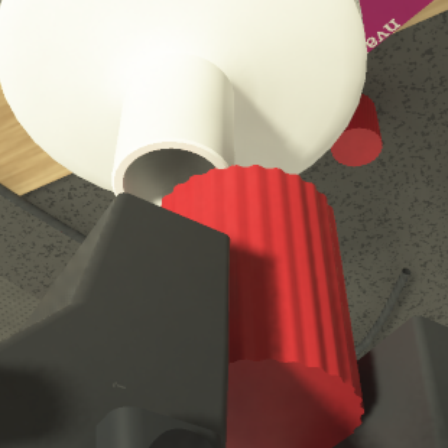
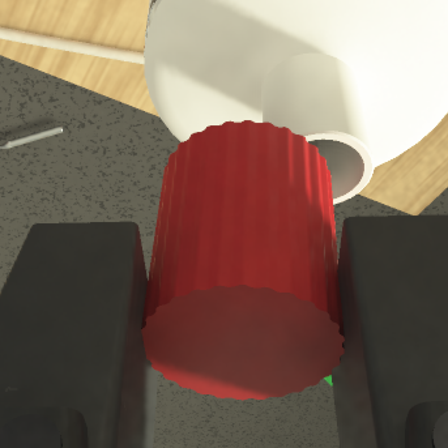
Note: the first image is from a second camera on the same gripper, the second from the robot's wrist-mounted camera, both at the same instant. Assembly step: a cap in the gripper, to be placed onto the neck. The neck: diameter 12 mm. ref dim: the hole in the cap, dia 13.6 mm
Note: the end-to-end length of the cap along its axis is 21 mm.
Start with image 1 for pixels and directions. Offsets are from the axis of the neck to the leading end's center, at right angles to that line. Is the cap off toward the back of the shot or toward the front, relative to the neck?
Toward the back
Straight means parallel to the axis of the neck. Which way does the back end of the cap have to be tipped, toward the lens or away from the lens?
Toward the lens
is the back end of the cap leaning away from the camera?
yes
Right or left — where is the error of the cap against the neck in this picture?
Right
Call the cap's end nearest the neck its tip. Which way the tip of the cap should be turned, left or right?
It should be turned to the right.
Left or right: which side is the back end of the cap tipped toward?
Right
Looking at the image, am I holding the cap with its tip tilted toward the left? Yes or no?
Yes
